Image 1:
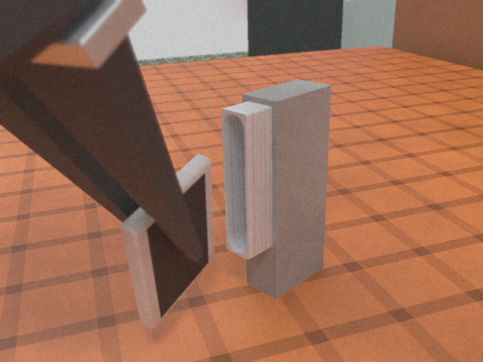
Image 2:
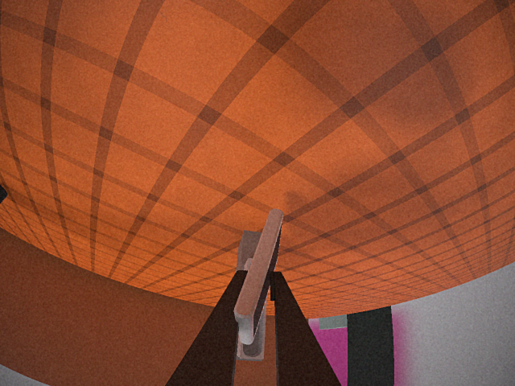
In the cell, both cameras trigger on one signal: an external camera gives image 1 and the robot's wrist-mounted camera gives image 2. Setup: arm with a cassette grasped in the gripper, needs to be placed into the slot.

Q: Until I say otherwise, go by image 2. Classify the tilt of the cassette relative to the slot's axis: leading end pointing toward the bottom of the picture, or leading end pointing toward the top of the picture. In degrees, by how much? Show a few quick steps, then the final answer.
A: Leading end at (260, 296)
30 mm back along its center line: (261, 269)
If it were straight, that would be at (274, 285)
The difference has a component of 17.2 px toward the top of the picture
At about 2.13 px/mm, that's 17.2 / 2.13 = 8.1 mm
Its tail end leans asin(8.1 / 30) = 16° that way, so its leading end points toward the bottom of the picture
So: 16° down

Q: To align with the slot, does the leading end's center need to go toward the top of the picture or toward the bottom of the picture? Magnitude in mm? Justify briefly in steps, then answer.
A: Leading end at (260, 296), slot at (255, 307)
Gap along the axis ≈ 16.4 mm
Pushed straight in, it lands at (255, 301)
Its miss has a component of 6.8 px toward the top of the picture
Scale that way ≈ 1.55 px/mm
Offset = 6.8 / 1.55 = 4.4 mm
So: 4.4 mm down

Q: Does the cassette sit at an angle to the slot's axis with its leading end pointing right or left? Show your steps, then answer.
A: Leading end at (260, 296)
30 mm back along its center line: (261, 269)
If it were straight, that would be at (274, 285)
The difference has a component of 11.2 px left
At about 2.18 px/mm, that's 11.2 / 2.18 = 5.1 mm
Its tail end leans asin(5.1 / 30) = 10° that way, so its leading end points right
So: right

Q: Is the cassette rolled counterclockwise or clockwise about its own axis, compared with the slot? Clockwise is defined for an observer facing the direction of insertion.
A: clockwise

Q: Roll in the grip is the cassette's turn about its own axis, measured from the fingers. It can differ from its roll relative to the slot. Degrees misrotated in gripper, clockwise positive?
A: +14°
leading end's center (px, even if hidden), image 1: (207, 210)
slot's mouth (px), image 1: (235, 187)
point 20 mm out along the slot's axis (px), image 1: (199, 203)
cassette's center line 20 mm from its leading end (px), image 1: (176, 242)
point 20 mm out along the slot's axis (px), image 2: (261, 303)
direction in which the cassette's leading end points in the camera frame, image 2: [-0.01, 0.77, 0.64]
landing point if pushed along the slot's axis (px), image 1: (236, 196)

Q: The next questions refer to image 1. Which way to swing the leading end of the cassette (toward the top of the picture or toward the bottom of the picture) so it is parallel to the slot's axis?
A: down
